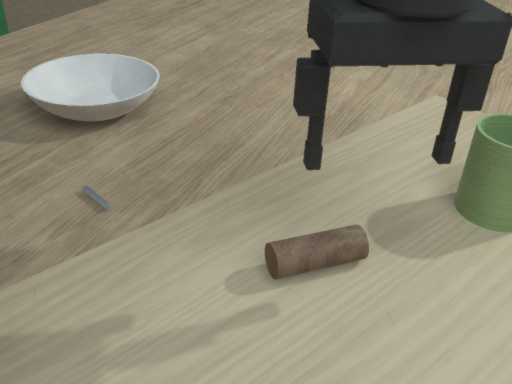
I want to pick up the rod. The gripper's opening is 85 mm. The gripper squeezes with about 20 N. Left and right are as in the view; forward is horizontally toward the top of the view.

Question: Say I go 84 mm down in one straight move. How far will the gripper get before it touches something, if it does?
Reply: About 72 mm
